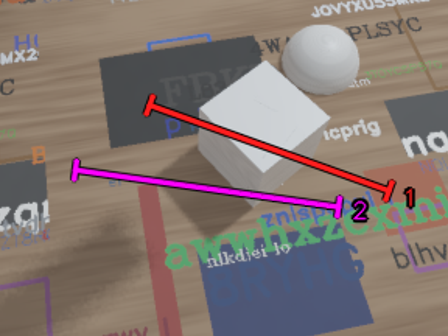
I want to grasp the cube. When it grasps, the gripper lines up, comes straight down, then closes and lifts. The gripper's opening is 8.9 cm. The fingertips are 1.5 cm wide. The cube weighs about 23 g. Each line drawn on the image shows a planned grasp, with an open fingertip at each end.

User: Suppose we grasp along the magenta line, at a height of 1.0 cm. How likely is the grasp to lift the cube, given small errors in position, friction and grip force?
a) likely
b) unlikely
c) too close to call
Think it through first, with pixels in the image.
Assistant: Open fingertips: [75, 170] and [338, 207]
Way in: clear.
The fingers overlap it by 2.0 cm from their tips.
They meet a corner or a slope.
That's too steep for friction to hold.
Answer: b
